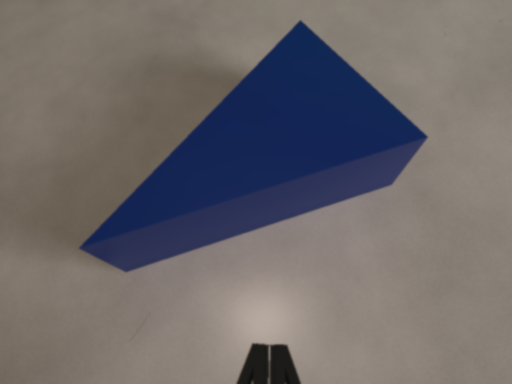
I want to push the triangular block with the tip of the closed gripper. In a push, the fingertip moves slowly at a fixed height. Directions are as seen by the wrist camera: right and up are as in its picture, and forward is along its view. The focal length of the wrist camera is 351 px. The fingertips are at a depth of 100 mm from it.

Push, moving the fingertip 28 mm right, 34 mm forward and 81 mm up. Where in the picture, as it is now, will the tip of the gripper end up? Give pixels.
(338, 97)

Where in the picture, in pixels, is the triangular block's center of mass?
(276, 152)

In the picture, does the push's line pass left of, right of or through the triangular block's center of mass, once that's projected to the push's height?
Right of it

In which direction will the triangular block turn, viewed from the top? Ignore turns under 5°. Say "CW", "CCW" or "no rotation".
CCW

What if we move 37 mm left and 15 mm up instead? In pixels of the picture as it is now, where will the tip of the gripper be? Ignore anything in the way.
(138, 296)
